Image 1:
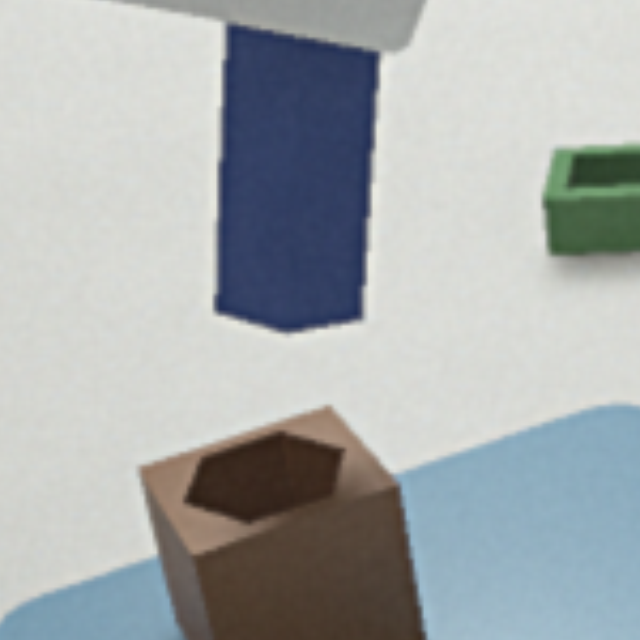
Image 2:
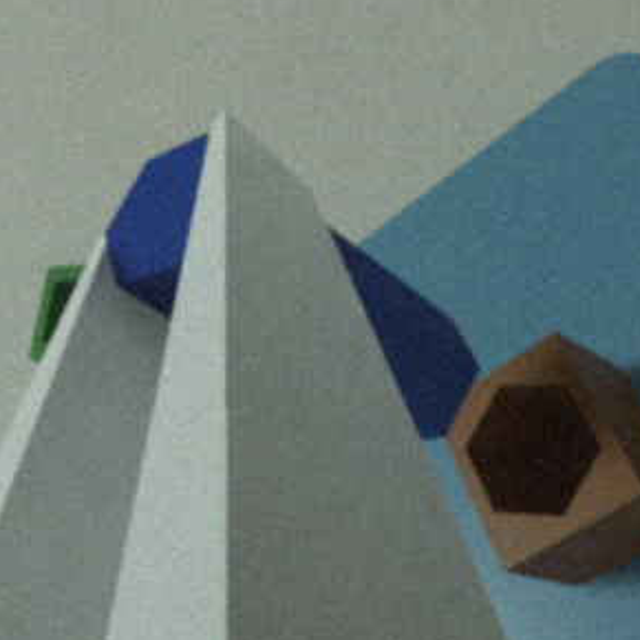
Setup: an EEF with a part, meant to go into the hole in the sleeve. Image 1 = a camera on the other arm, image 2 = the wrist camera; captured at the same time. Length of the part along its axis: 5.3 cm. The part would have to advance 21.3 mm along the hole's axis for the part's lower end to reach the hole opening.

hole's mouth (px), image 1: (264, 475)
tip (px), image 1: (290, 300)
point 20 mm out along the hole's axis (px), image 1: (237, 339)
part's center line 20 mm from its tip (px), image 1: (298, 150)
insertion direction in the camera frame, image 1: [0.05, 0.88, 0.48]
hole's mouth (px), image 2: (529, 448)
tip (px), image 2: (417, 382)
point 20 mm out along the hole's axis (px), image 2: (464, 422)
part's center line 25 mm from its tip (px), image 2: (309, 308)
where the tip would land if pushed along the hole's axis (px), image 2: (488, 411)
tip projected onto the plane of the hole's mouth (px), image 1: (316, 444)

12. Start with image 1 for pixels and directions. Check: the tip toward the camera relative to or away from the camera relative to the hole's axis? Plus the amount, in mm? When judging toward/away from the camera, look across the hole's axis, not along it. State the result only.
away, 6 mm

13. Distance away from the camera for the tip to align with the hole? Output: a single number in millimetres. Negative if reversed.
-6

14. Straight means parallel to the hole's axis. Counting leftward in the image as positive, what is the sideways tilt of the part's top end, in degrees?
-11°

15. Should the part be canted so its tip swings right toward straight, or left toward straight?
Right

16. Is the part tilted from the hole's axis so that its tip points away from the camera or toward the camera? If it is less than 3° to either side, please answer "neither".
neither

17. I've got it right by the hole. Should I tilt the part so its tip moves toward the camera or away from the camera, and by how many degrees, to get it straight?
Tip away from the camera, 2°

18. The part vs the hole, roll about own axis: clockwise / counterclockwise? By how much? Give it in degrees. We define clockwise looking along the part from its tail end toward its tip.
counterclockwise, 8°

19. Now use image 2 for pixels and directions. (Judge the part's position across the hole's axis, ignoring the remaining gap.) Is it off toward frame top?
Yes

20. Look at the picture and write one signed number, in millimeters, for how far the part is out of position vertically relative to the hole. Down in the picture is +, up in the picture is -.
-3 mm
